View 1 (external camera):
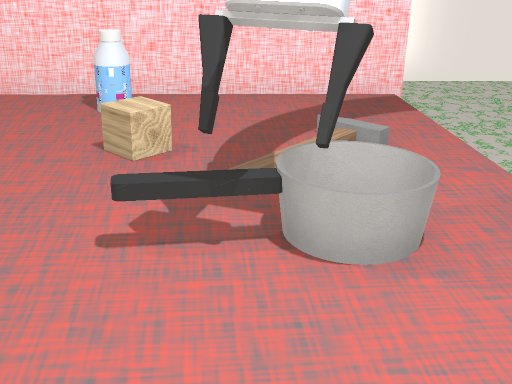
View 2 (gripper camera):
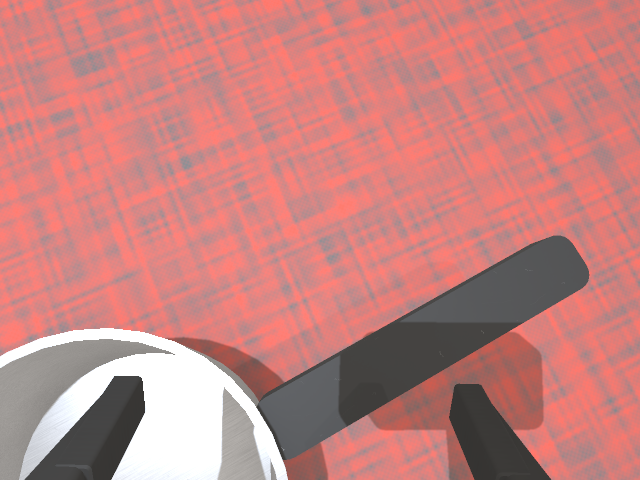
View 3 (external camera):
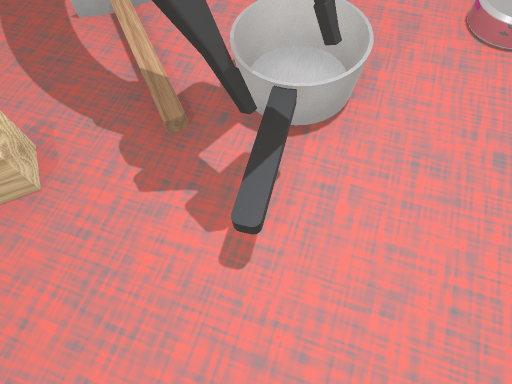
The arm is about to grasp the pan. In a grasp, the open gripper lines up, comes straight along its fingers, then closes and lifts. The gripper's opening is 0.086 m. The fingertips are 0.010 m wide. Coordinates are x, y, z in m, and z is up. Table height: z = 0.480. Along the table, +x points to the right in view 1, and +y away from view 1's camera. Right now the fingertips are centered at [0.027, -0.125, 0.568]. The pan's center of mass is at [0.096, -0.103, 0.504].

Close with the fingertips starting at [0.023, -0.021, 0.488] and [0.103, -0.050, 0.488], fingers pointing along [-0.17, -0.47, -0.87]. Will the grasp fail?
Yes
